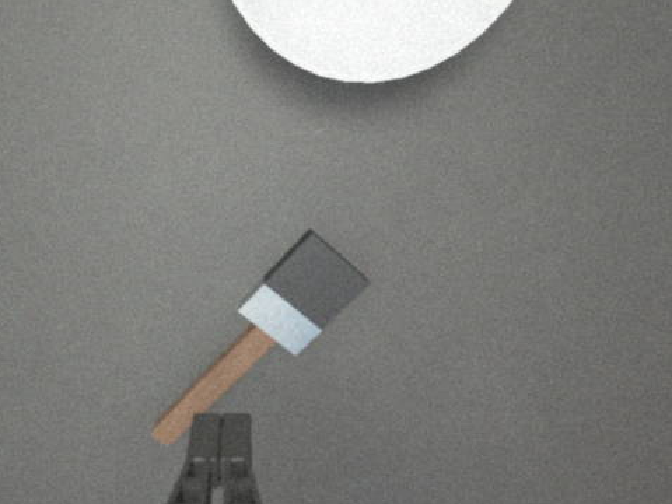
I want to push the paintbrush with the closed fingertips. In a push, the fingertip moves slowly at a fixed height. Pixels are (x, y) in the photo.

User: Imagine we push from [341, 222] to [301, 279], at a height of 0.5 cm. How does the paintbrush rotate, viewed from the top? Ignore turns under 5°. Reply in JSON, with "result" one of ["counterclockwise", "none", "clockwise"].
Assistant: {"result": "none"}

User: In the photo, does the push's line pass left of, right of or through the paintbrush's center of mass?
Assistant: Through it

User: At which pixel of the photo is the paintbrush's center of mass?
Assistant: [263, 332]

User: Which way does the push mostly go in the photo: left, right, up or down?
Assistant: down
